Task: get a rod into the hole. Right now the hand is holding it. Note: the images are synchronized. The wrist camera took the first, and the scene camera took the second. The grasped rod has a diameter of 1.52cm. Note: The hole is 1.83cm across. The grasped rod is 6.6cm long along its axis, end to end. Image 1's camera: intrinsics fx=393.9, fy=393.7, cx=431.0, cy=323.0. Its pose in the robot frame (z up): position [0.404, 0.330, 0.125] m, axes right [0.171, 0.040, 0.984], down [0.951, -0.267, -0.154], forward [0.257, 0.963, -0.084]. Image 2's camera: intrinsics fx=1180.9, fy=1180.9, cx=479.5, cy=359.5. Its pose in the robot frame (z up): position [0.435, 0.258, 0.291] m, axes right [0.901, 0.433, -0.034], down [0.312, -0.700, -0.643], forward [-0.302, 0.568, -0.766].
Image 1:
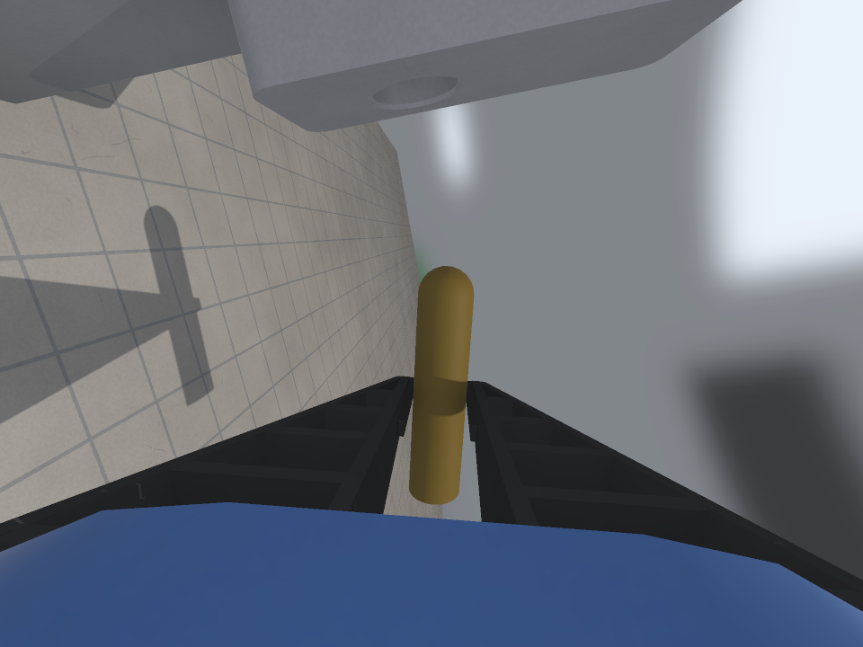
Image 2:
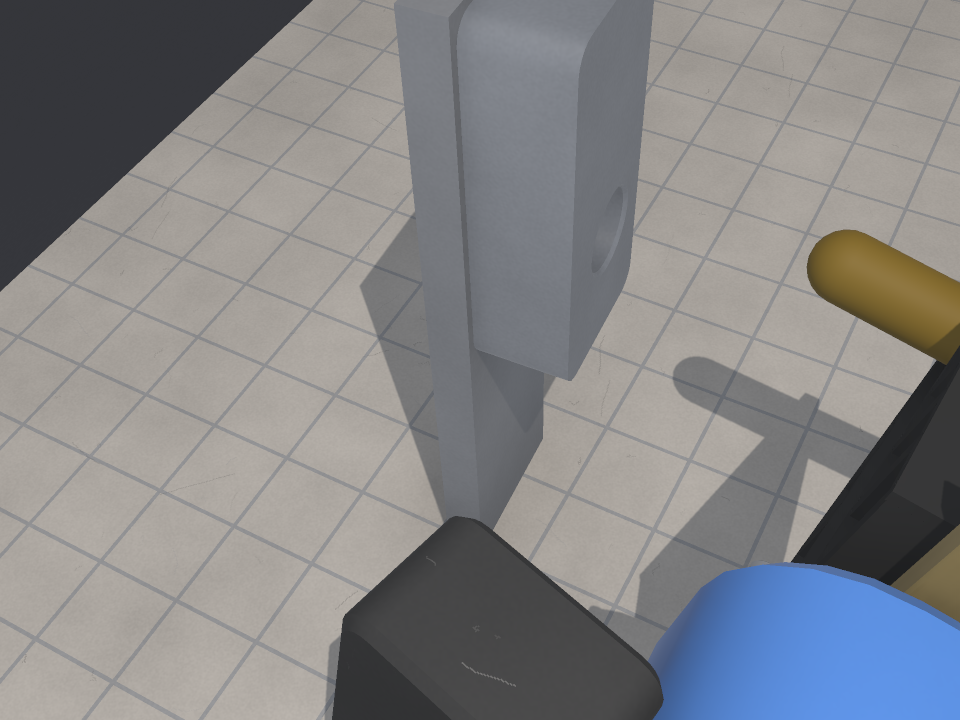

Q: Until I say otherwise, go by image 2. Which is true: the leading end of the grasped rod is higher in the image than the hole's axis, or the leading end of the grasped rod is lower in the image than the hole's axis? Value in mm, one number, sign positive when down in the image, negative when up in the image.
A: -7.8

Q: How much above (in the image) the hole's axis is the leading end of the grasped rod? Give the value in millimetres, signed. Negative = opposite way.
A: 7.8

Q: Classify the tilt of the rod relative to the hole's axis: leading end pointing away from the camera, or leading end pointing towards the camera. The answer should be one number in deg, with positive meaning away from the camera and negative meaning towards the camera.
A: -6

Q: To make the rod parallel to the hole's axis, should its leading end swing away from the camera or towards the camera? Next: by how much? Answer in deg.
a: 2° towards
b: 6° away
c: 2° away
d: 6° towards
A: b

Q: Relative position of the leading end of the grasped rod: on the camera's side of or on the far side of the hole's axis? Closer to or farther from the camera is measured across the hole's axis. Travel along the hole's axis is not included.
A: Far side

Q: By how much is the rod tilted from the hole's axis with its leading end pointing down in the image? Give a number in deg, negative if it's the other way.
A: -12

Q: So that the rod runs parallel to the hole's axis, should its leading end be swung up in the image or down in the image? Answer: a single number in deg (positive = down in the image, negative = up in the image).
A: 12

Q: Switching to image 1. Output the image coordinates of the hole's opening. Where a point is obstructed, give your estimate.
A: (415, 94)

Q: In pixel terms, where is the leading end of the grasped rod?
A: (447, 266)

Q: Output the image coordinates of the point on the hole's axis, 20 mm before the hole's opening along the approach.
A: (431, 191)

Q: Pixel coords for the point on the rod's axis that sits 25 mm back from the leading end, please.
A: (442, 356)

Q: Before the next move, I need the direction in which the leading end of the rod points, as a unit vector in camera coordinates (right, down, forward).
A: [0.05, -0.98, -0.21]

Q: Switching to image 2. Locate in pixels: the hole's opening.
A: (610, 231)

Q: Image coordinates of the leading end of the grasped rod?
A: (812, 249)

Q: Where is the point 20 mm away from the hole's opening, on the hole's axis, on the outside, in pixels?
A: (703, 259)

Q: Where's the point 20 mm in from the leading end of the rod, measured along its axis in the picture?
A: (904, 298)

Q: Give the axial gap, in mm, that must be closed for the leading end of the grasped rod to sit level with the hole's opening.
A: 38.9 mm

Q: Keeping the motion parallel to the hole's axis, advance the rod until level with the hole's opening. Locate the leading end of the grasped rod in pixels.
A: (629, 196)

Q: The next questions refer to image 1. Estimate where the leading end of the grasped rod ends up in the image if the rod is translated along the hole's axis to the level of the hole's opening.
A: (421, 106)

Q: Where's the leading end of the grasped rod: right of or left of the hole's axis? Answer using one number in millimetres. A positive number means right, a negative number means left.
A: 0.9
